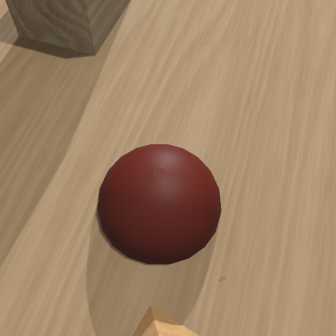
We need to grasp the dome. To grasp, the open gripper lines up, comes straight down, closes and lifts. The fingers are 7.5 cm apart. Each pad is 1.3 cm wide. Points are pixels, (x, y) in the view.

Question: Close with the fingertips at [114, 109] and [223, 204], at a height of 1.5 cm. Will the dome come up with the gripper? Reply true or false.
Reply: false
